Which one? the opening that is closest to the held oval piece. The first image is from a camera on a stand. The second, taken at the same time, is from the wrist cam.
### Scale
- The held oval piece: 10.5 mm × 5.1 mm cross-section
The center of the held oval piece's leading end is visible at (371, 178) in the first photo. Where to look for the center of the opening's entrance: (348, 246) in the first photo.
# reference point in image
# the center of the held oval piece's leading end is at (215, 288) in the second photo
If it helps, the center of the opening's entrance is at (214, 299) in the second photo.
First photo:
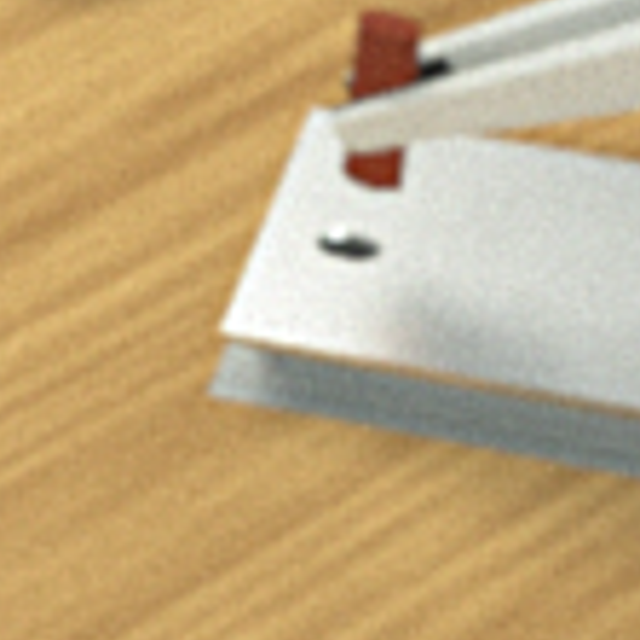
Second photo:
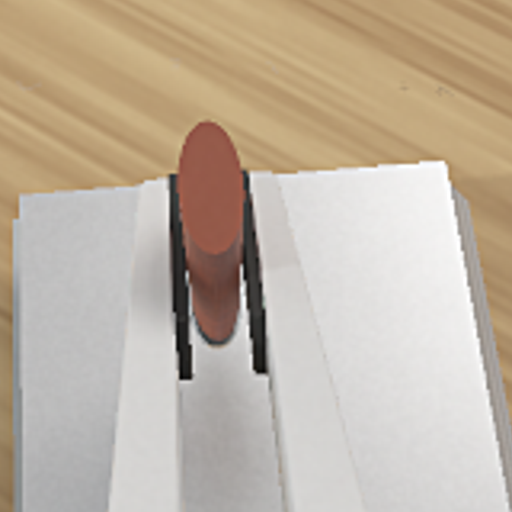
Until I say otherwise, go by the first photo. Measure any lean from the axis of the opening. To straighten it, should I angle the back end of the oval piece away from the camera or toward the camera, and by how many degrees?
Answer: Away from the camera, 3 degrees
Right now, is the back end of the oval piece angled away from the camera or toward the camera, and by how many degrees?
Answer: Toward the camera, 3 degrees
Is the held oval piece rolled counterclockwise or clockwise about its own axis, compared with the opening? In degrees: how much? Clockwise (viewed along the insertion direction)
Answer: Clockwise, 1°
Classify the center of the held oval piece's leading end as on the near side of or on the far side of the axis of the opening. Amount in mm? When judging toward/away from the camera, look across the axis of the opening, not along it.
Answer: Near side, 2 mm
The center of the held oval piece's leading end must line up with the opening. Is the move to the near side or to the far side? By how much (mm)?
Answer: Far side, 2 mm
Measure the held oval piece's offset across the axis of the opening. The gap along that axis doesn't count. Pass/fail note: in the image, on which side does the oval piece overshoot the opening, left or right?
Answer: Right
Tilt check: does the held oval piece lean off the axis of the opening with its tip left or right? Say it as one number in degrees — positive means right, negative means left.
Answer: -8
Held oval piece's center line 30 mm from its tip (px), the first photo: (387, 50)
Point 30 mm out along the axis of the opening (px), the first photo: (337, 116)
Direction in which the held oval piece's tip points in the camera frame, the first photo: [-0.06, 0.77, 0.63]
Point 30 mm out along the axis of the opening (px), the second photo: (207, 188)
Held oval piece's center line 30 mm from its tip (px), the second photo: (211, 207)
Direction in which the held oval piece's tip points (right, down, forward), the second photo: [0.05, 0.38, 0.93]
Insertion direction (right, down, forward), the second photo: [0.06, 0.51, 0.86]
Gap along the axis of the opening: 17 mm
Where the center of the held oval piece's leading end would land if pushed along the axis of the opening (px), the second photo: (218, 342)
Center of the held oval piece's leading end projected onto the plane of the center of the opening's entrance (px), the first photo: (377, 251)
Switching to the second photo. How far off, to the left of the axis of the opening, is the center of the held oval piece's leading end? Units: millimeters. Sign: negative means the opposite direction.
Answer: 0
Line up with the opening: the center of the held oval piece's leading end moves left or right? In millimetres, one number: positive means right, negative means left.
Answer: 0
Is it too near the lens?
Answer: Yes
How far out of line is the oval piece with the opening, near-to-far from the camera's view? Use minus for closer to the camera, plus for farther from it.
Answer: -5 mm
